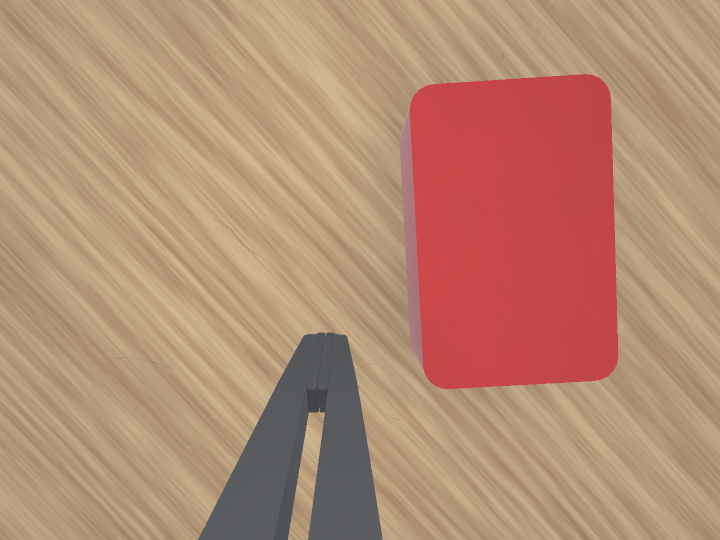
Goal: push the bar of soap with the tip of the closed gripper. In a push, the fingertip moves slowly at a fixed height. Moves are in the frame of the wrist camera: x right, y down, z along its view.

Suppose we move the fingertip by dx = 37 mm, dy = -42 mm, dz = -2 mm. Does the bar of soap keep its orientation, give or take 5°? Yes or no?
No
